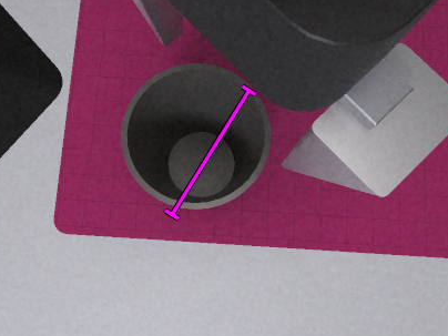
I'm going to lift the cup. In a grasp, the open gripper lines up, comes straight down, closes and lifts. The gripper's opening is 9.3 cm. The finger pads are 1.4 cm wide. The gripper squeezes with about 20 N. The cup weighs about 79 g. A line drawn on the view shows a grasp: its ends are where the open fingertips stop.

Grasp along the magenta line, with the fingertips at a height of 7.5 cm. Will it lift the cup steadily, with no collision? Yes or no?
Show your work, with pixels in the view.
Open fingertips: [172, 214] and [249, 90]
Way in: clear.
The fingers overlap it by 2.5 cm from their tips.
Width at the pads: 8.5 cm
Once gripped, the pads press on it about 10° from head-on.
Weight: about 79 g
Center of mass: [199, 153], 1.1 cm horizontally from the middle of where it's gripped
The pads can hold that.
Answer: Yes
